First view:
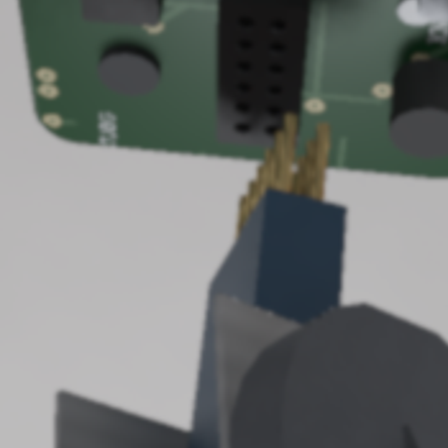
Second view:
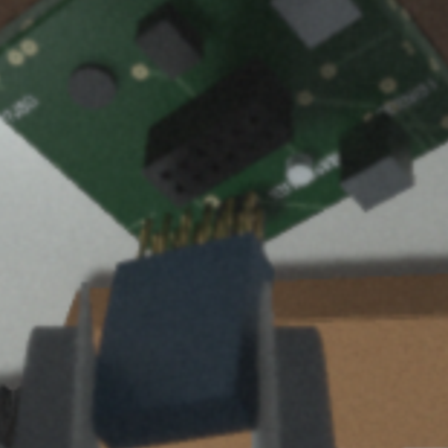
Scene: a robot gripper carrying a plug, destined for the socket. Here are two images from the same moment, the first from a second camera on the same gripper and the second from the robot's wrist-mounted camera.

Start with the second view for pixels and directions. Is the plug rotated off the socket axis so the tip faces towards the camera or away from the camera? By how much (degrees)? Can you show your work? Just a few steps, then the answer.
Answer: If it were straight, the plug would be seen about 42° from end-on
It's seen about 46° from end-on
Its tail end leans 46 - 42 = 4° away from the camera, so its tip points towards the camera
=> 4 degrees towards
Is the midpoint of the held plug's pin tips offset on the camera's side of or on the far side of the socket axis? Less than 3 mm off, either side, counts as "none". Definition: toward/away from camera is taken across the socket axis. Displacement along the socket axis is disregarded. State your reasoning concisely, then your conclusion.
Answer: The second view: tip at (203, 215), socket at (215, 156)
The first view: tip at (282, 163), socket at (259, 79)
Let g be the gap along the axis, d the offset away from the second view's camera, and s the offset to the right in the second view
s ≈ -1.0 mm
In the second view it looks 6.7 mm out along the axis: 0.63 g + 0.78 d = 6.7
In the first view it looks 2.6 mm across the axis (right is positive): 0.78 d + 0.63 s = 2.6
Solving: g = 5.5 mm, d = 4.1 mm
=> Far side
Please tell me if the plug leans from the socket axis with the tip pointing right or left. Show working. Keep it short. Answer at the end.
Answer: Tip at (203, 215)
20 mm back along its center line: (180, 355)
If it were straight, that would be at (193, 348)
The difference has a component of 12.9 px left
At about 9.86 px/mm, that's 12.9 / 9.86 = 1.3 mm
Its tail end leans asin(1.3 / 20) = 4° that way, so its tip points right
=> Right
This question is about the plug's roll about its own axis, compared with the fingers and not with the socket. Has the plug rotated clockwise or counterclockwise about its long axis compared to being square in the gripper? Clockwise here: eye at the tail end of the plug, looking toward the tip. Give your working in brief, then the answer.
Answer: Across its tip, its midline runs from (153, 227) to (254, 203)
Square in the fingers, that would run from (147, 210) to (259, 221)
So it's rolled about 26° counterclockwise
=> Counterclockwise
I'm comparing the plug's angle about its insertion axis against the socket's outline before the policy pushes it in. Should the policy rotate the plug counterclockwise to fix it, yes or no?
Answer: Yes.
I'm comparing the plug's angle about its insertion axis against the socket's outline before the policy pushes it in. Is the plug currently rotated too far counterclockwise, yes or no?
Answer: No.
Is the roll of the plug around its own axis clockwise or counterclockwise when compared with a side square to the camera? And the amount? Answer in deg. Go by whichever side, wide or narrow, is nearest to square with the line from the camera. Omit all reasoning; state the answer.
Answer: 31 degrees counterclockwise
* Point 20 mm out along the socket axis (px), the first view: (232, 292)
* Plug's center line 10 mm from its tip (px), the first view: (271, 276)
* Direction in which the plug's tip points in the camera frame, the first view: [0.13, -0.81, 0.58]
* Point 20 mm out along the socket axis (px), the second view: (207, 281)
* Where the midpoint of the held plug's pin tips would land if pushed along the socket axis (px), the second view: (205, 184)
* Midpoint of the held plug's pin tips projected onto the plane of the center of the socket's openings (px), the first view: (288, 110)
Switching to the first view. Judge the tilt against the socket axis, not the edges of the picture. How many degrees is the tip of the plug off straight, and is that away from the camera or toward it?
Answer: 5°, toward the camera
